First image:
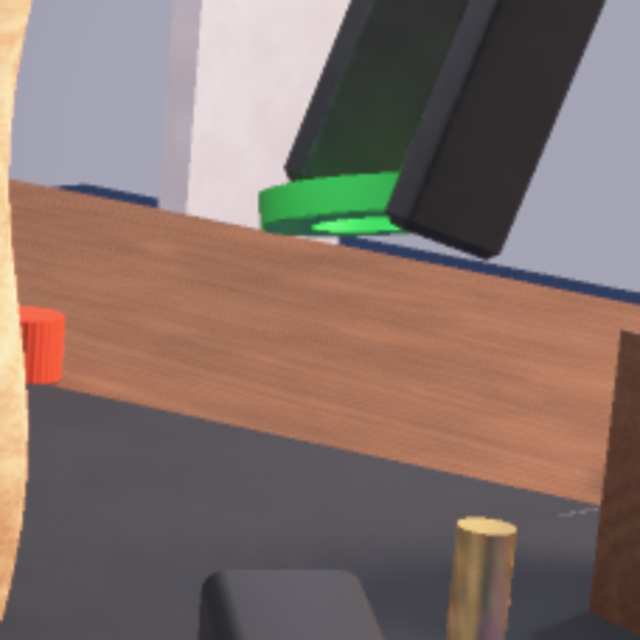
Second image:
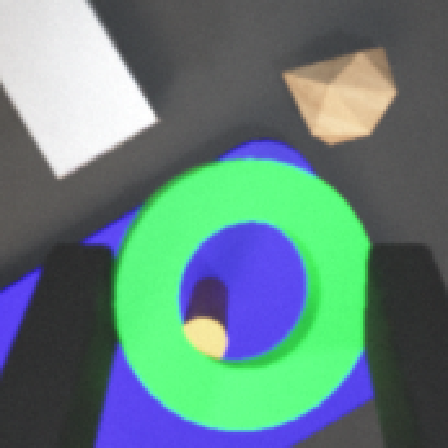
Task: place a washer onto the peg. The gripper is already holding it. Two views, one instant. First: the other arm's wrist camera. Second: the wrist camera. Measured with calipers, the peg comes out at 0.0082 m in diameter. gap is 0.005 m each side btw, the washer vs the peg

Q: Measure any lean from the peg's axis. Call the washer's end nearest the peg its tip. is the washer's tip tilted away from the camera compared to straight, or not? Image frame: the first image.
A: no

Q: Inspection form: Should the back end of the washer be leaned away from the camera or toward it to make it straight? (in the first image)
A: The back end should be leaned 14.2° toward the camera.

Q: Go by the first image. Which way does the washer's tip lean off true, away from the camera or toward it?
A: Toward

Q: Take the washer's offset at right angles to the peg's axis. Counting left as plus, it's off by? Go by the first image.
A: 19 mm

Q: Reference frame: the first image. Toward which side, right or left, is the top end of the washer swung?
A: left
